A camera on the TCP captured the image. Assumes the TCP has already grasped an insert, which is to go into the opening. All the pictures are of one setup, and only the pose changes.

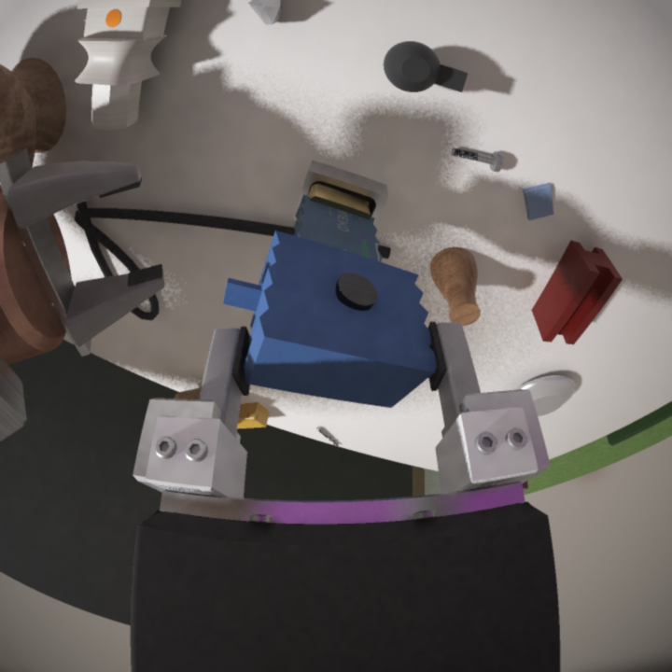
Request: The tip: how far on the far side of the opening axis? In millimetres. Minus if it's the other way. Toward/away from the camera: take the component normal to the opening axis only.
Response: -2
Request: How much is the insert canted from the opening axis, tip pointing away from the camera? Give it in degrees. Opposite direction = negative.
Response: -1
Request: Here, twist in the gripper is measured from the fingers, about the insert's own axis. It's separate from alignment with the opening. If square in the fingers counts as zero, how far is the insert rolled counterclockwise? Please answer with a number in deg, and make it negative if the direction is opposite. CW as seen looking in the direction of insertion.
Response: -23
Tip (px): [335, 205]
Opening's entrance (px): [339, 207]
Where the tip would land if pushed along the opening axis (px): [335, 204]
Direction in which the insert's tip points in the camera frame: [-0.02, -0.80, 0.60]

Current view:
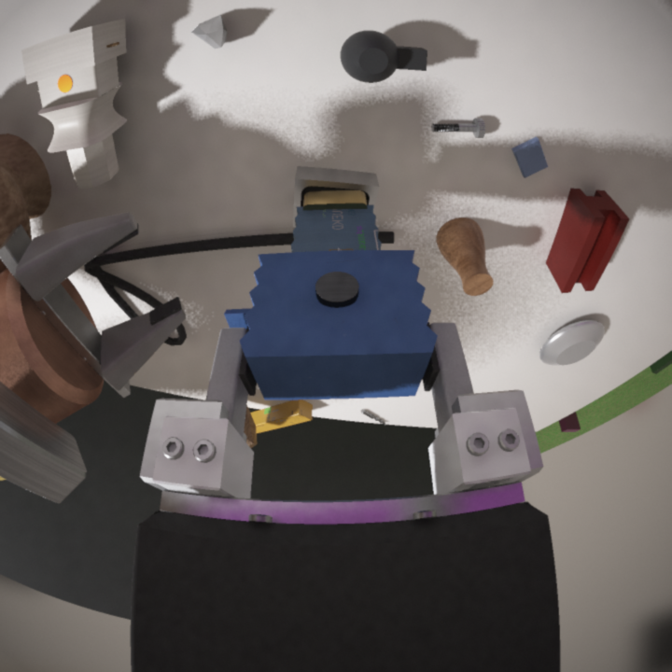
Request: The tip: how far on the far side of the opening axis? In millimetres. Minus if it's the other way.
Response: -3
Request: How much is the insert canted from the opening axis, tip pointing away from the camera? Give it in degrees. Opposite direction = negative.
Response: 2
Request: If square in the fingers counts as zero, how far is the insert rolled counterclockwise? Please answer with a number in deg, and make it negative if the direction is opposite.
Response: 0
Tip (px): [335, 205]
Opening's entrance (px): [334, 207]
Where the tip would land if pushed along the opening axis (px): [335, 202]
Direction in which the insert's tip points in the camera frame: [-0.02, -0.80, 0.60]

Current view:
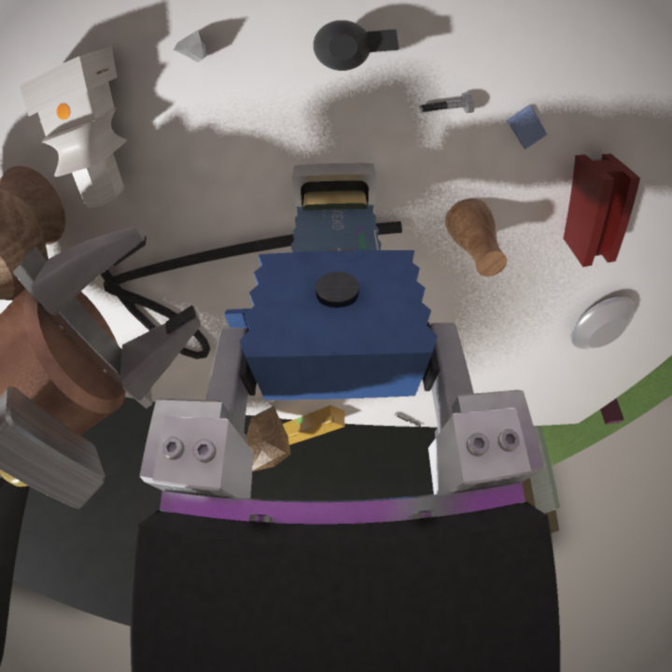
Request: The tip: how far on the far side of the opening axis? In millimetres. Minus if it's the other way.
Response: 0
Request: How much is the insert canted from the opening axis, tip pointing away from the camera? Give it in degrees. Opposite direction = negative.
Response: 0
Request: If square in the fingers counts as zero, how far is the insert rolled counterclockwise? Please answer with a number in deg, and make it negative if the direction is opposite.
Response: 0
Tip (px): [335, 205]
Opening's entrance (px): [334, 200]
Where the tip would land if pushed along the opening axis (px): [334, 200]
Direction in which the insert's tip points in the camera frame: [-0.02, -0.80, 0.60]

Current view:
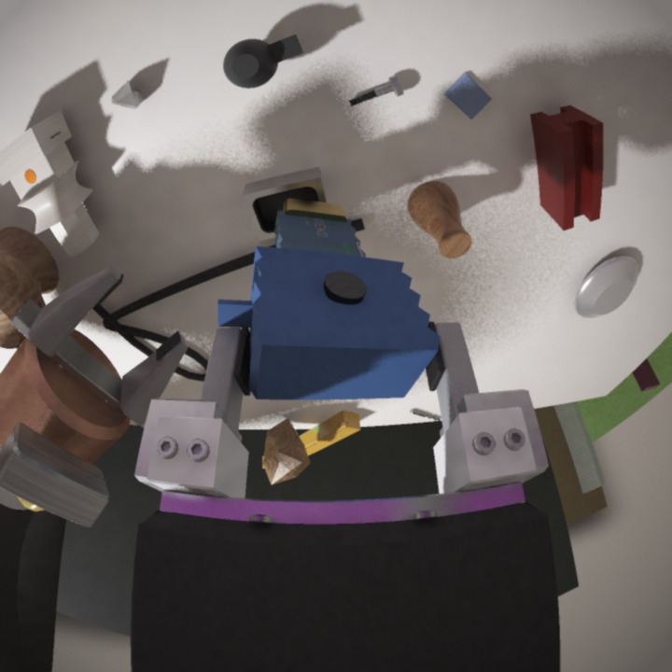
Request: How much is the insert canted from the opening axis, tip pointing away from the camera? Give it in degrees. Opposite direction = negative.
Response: 3
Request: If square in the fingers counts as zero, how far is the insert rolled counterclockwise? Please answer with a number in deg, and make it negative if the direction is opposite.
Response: -15
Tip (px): [310, 216]
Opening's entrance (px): [287, 210]
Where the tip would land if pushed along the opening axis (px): [310, 209]
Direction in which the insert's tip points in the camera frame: [-0.16, -0.75, 0.65]

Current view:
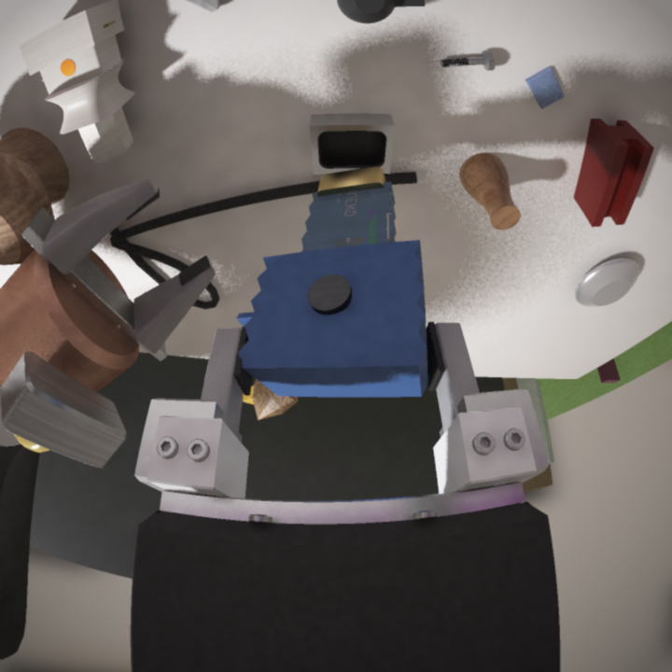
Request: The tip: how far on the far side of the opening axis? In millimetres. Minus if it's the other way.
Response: 6
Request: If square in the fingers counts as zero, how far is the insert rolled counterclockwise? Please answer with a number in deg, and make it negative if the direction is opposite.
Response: 14
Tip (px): [354, 184]
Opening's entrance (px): [352, 150]
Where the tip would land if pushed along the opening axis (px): [352, 160]
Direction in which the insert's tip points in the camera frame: [0.09, -0.88, 0.46]

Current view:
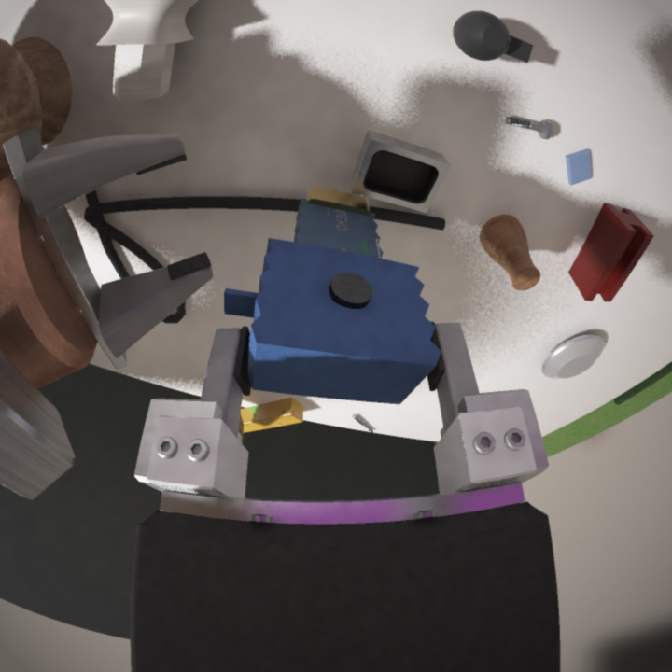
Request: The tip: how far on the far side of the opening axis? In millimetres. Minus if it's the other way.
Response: 7
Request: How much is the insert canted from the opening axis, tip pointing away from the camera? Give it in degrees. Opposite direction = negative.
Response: 0
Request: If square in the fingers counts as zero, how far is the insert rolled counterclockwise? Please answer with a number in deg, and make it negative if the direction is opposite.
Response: -15
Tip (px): [335, 205]
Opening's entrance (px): [401, 178]
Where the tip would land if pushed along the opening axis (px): [335, 203]
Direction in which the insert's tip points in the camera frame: [-0.02, -0.80, 0.60]

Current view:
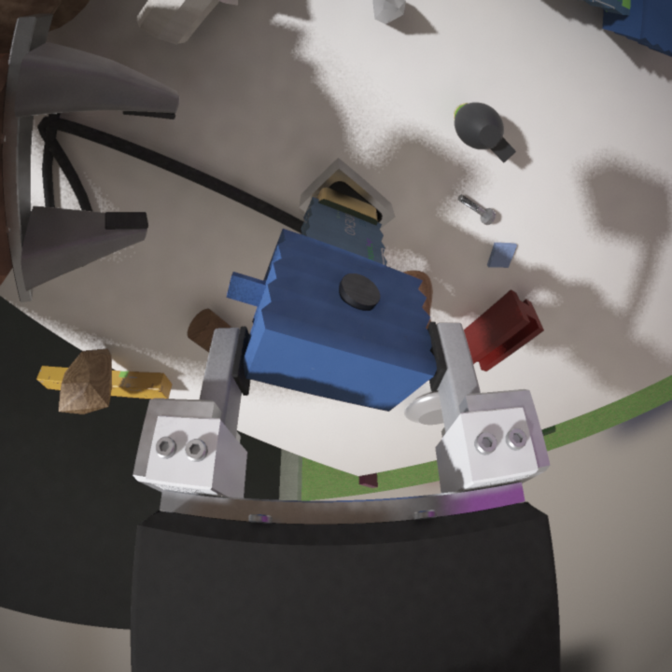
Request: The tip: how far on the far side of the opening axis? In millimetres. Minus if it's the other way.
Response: -3
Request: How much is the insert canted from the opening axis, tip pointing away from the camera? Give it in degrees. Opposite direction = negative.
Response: 2
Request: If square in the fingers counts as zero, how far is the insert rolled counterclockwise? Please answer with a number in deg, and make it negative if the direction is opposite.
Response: -25
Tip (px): [343, 210]
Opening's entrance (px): [348, 211]
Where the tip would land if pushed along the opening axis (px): [342, 205]
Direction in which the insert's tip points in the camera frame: [0.03, -0.78, 0.63]

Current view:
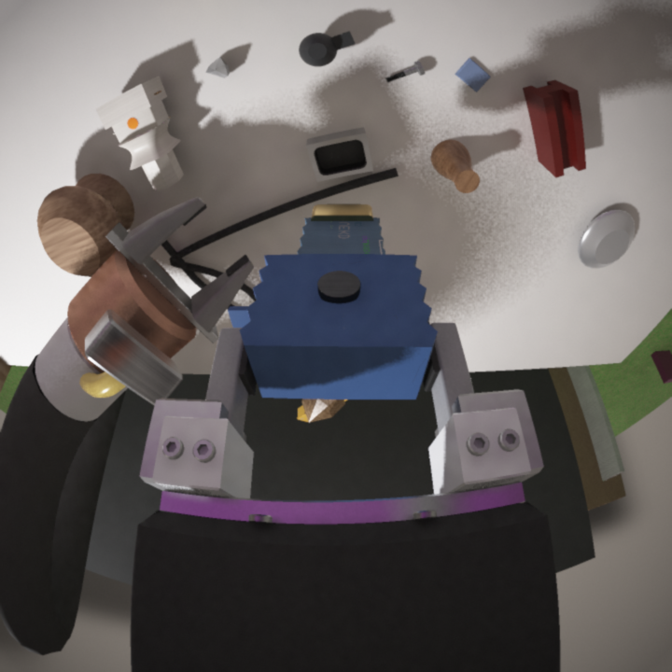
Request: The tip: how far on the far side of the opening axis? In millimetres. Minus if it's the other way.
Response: 2
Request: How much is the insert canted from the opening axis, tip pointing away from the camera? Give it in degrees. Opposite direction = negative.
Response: 6
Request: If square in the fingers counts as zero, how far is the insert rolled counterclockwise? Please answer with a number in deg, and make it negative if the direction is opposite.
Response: 0
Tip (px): [342, 219]
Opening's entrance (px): [340, 157]
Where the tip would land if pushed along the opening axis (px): [339, 161]
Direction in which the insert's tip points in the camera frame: [0.03, -0.73, 0.68]
